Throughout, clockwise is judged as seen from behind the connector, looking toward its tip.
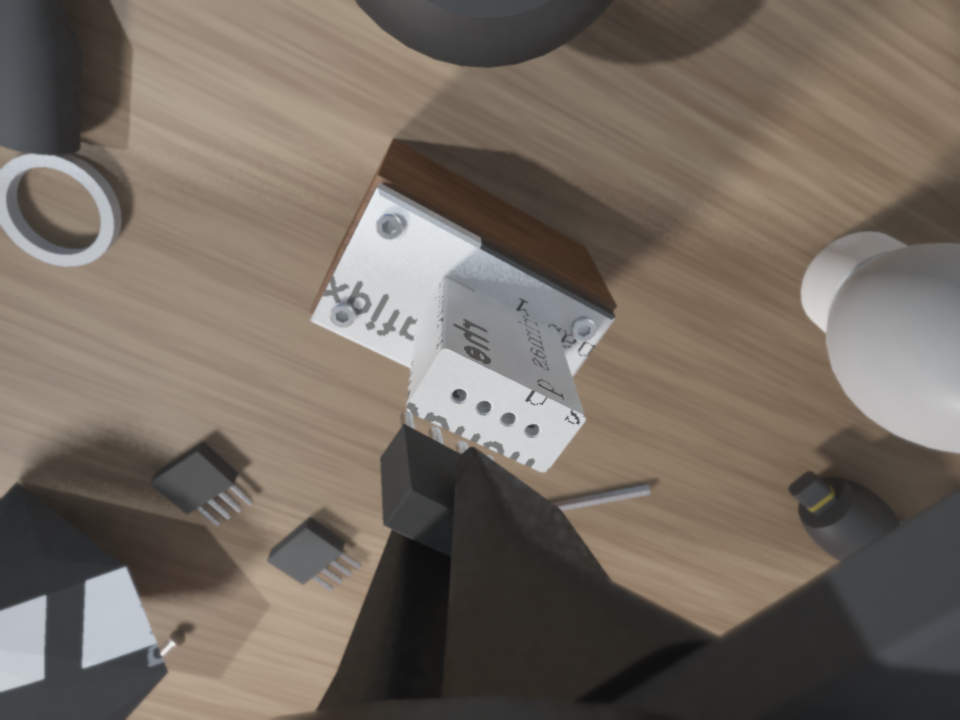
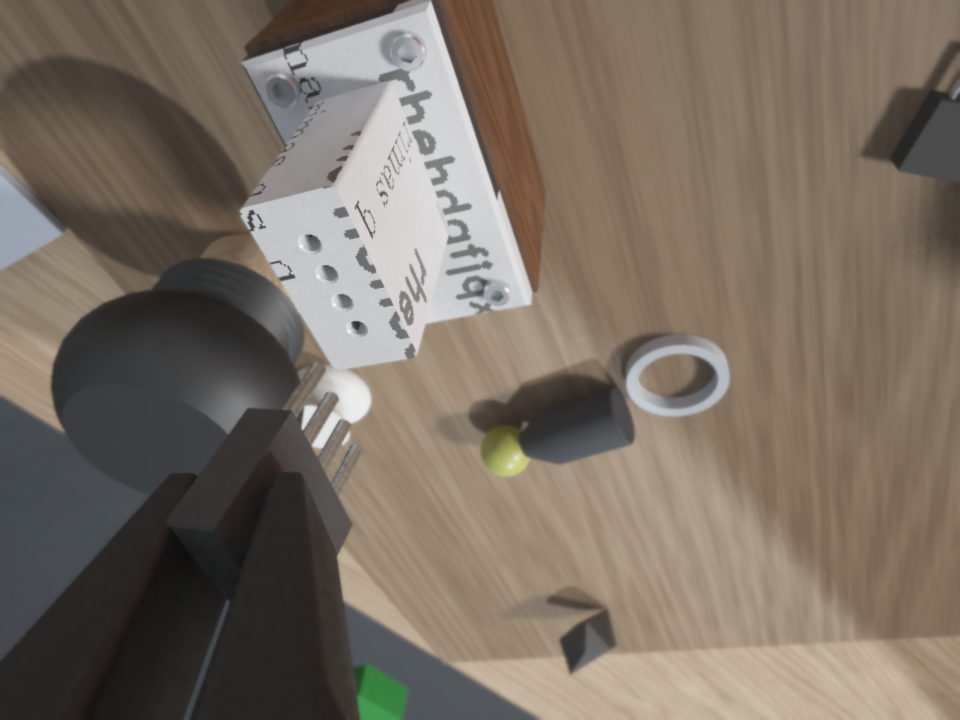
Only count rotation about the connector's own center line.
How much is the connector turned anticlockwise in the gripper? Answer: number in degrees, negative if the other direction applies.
7

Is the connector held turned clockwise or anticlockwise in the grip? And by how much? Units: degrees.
anticlockwise, 7°

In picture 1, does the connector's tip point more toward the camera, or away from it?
away
